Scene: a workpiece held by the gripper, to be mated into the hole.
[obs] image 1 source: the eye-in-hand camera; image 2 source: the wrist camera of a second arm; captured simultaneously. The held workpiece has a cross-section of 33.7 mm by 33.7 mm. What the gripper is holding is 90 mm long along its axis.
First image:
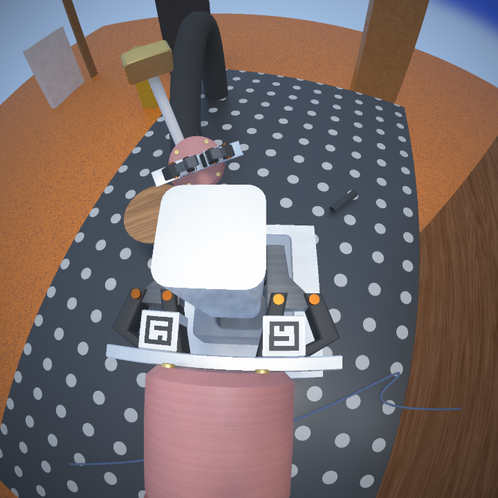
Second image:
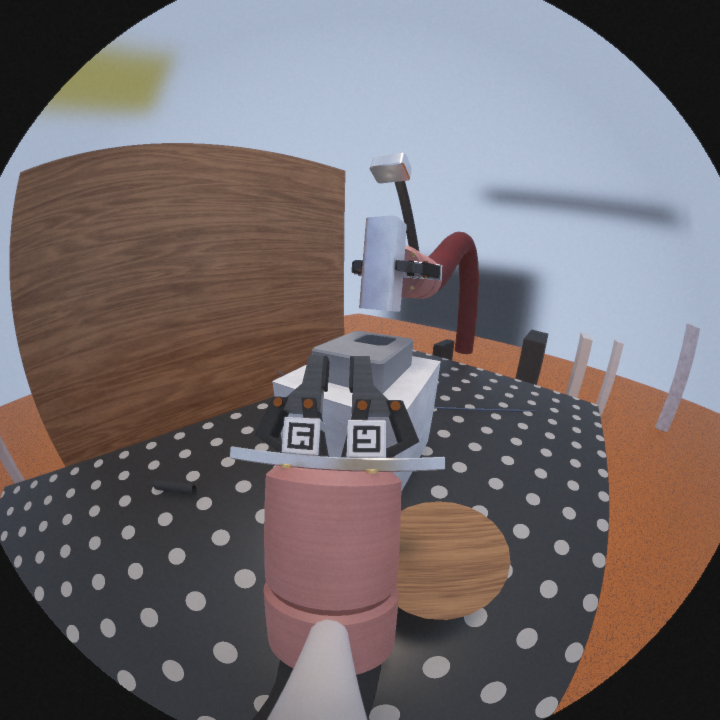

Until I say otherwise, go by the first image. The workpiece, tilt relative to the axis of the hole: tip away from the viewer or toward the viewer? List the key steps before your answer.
Tip at (232,290)
50 mm back along its center line: (223,268)
If it were straight, that would be at (224,253)
The difference has a component of 13.7 px toward the viewer
At about 2.06 px/mm, that's 13.7 / 2.06 = 6.7 mm
Its top leans asin(6.7 / 50) = 8° that way, so its tip points away from the viewer
So: away

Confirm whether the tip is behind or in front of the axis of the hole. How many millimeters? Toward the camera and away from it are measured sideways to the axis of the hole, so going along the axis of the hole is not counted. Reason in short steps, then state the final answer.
The first image: tip at (232,290), hole at (241,304)
The second image: tip at (380,309), hole at (375,339)
Let g be the gap along the axis, d the offset away from the first image's camera, and s the offset to the right in the first image
s ≈ -4.0 mm
In the first image it looks 9.2 mm out along the axis: 0.28 g + 0.96 d + 0.04 s = 9.2
In the second image it looks 29.3 mm out along the axis: 0.97 g - 0.25 d + 0.05 s = 29.3
Solving: g = 30.6 mm, d = 0.8 mm
So: behind, 0.8 mm

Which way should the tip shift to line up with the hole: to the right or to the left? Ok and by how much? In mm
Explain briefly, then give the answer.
Tip at (232,290), hole at (241,304)
Gap along the axis ≈ 30.8 mm
Pushed straight in, it lands at (235,303)
Its miss has a component of 5.7 px to the left
Scale that way ≈ 1.4 px/mm
Offset = 5.7 / 1.4 = 4.1 mm
So: right, 4.1 mm

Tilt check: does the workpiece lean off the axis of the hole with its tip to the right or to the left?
right
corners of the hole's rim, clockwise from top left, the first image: (218,280), (266,281), (266,329), (215,327)
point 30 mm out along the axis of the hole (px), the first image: (239,290)
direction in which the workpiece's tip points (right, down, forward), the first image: [0.02, 0.33, 0.94]
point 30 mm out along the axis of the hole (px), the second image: (376,310)
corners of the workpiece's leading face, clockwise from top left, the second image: (356,308), (372,308), (401,311), (389,311)
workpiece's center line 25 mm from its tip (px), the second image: (382,284)
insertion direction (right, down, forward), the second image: [-0.01, 0.94, 0.34]
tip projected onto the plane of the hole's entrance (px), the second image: (379,339)

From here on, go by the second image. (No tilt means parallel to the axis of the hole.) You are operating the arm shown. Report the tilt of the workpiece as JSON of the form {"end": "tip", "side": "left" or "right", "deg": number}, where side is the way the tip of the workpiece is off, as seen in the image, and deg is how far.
{"end": "tip", "side": "left", "deg": 3}

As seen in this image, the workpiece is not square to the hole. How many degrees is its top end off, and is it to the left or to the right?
3 degrees, to the right
